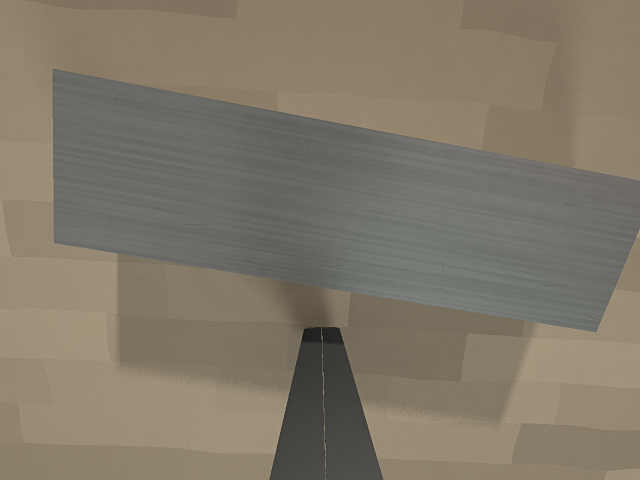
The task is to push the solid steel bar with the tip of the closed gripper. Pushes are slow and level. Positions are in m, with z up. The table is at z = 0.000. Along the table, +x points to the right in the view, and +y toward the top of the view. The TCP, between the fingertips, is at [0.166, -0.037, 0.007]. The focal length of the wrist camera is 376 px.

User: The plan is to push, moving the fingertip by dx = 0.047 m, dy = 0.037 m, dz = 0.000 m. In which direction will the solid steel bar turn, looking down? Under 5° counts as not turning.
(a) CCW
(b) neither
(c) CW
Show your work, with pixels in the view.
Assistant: The push goes from [322, 339] to [481, 224].
In the view, it goes mostly right.
The center of mass is at [347, 203]. Projected to the push's height, it's at [344, 198].
The push's line passes below the center of mass.
Pushing right, below the center of mass, turns it counterclockwise.
Answer: a
